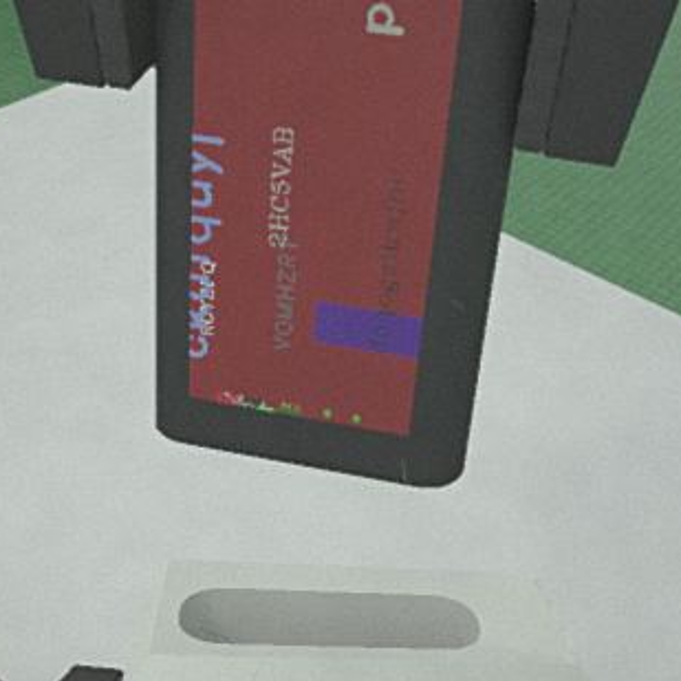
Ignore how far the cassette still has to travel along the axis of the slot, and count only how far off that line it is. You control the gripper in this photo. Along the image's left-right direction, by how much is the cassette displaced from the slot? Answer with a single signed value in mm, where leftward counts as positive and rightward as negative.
+4 mm
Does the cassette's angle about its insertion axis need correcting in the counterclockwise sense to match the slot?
Yes.
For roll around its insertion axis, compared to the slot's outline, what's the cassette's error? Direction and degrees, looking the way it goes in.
Clockwise 20°
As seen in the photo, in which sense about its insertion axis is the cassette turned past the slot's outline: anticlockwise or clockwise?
clockwise
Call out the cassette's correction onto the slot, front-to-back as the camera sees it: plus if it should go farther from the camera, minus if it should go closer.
-1 mm
